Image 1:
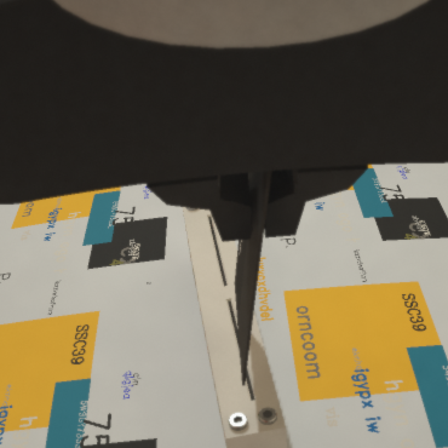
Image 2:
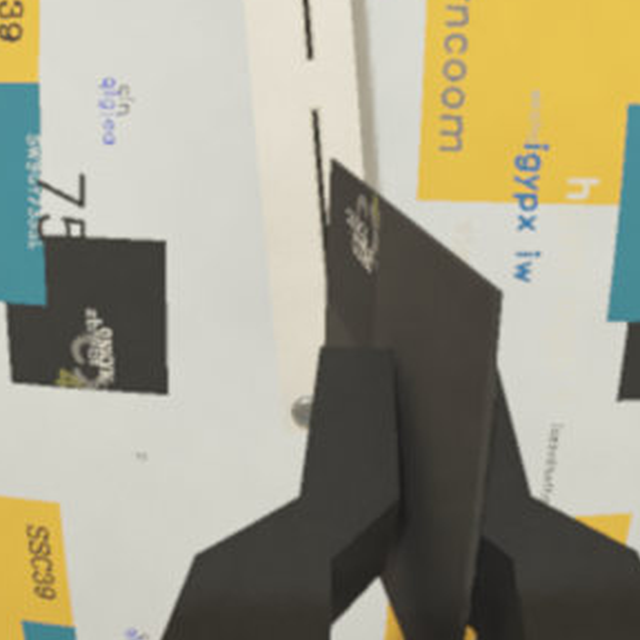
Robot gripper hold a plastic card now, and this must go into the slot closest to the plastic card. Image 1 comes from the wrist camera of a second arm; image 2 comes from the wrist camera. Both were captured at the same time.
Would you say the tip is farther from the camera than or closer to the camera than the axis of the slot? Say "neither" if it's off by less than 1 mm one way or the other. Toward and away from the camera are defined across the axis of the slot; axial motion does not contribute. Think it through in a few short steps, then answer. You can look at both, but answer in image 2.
Image 2: tip at (327, 300), slot at (325, 244)
Image 1: tip at (239, 330), slot at (240, 345)
Let g be the gap along the axis, d the offset away from image 2's camera, and s the offset to the right in image 2
s ≈ 0.0 mm
In image 2 it looks 10.5 mm out along the axis: 0.26 g + 0.97 d = 10.5
In image 1 it looks 5.4 mm out along the axis: 0.7 g - 0.71 d + 0.03 s = 5.4
Solving: g = 14.7 mm, d = 6.9 mm
So: farther
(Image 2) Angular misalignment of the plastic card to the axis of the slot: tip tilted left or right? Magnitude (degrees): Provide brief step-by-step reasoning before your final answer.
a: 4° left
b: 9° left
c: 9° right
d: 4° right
Tip at (327, 300)
50 mm back along its center line: (389, 407)
If it were straight, that would be at (331, 416)
The difference has a component of 58.7 px right
At about 7.42 px/mm, that's 58.7 / 7.42 = 7.9 mm
Its rear end leans asin(7.9 / 50) = 9° that way, so its tip points left
So: b
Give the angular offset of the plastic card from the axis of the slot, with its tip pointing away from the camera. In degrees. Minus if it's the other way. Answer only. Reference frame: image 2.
1
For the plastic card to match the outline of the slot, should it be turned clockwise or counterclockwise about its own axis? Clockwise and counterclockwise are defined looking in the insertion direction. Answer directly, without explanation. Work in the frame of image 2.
counterclockwise
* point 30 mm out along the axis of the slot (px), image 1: (233, 285)
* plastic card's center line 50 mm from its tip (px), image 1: (252, 210)
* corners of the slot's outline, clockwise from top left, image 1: (227, 301), (231, 301), (254, 396), (250, 397)
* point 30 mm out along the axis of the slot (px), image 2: (327, 289)
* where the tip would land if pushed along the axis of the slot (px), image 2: (326, 277)
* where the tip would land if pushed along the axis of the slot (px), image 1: (242, 358)
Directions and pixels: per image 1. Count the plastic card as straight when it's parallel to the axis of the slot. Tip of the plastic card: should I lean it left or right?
Right.
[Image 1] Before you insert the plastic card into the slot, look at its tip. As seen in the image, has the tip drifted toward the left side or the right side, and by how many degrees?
The left side, 9 degrees
